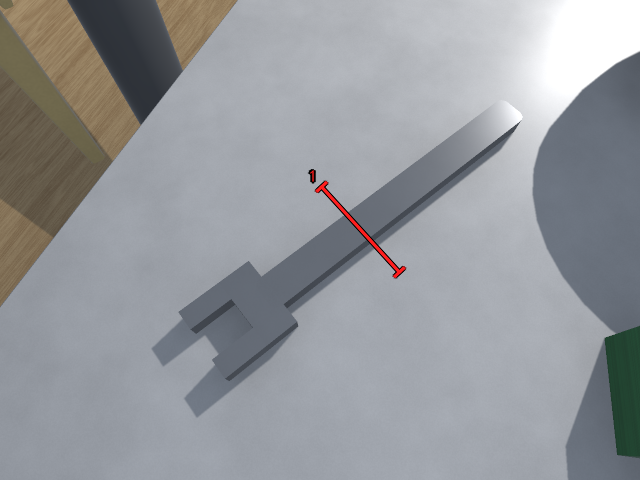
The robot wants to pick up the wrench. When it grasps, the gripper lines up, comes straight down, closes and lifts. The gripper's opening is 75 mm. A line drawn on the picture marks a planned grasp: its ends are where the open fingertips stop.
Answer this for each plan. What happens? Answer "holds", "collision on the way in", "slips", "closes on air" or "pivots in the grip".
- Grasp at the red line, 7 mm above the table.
holds
